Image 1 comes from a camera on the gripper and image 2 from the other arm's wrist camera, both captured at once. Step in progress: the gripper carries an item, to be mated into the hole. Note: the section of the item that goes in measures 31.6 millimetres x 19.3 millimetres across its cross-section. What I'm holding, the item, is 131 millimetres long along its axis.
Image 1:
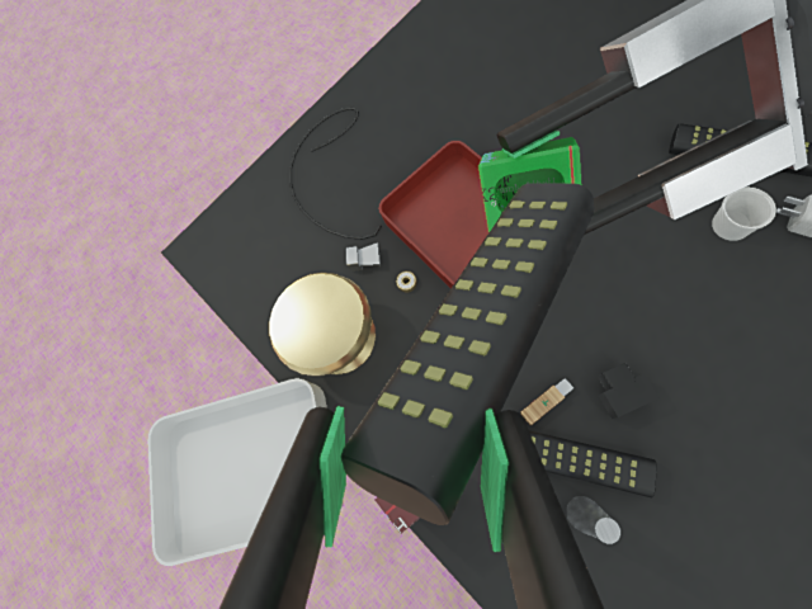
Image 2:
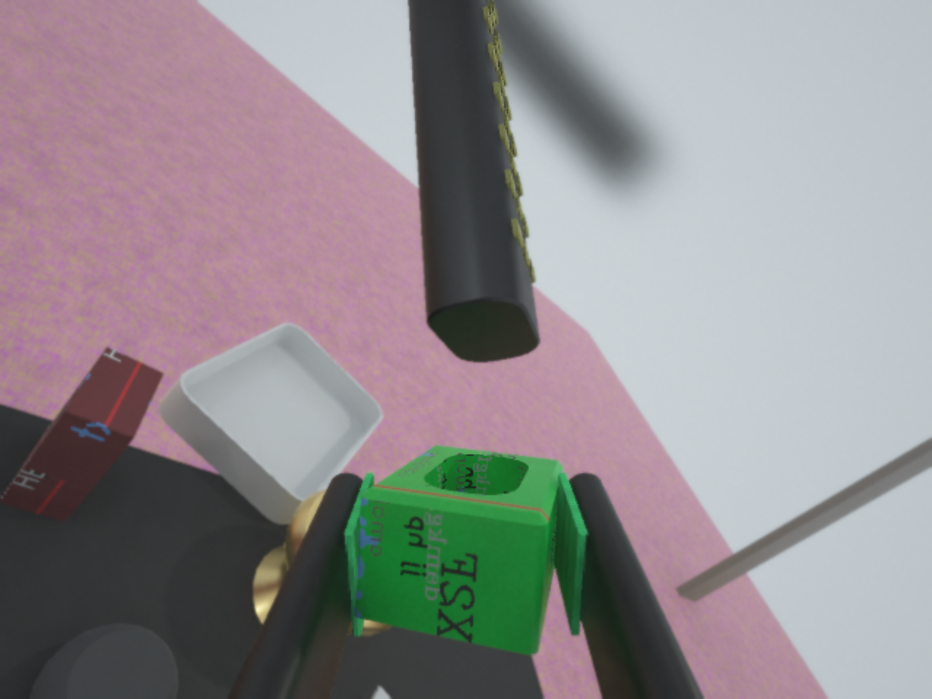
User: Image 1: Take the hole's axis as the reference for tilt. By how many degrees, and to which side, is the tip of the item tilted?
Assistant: 17° to the right
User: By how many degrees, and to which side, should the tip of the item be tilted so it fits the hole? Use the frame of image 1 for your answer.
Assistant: 17° to the left
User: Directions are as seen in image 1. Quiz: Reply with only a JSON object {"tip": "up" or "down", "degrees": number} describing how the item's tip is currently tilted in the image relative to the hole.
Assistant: {"tip": "up", "degrees": 18}
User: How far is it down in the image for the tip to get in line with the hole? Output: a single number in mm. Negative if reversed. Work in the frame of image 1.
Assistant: 4.0
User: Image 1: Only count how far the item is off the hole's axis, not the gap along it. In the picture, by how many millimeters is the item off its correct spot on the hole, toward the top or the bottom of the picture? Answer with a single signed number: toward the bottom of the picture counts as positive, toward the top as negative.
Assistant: -4.0 mm
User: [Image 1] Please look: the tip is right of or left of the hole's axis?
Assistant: right
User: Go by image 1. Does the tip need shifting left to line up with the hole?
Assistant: yes
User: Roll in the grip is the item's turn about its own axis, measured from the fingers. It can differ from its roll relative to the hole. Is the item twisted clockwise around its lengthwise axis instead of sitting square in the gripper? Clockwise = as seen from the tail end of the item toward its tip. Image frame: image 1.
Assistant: no
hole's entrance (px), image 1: [529, 192]
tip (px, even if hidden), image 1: [553, 203]
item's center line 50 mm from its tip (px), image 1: [509, 281]
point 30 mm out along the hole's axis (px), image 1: [529, 211]
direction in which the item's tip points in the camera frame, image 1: [0.49, -0.66, 0.56]
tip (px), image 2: [487, 336]
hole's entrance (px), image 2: [479, 471]
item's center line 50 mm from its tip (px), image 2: [467, 143]
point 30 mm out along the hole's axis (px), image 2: [488, 337]
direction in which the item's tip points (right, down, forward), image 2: [0.08, 0.93, -0.37]
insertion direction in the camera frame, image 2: [-0.06, 1.00, 0.04]
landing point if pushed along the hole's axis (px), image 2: [477, 484]
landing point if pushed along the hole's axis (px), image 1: [550, 185]
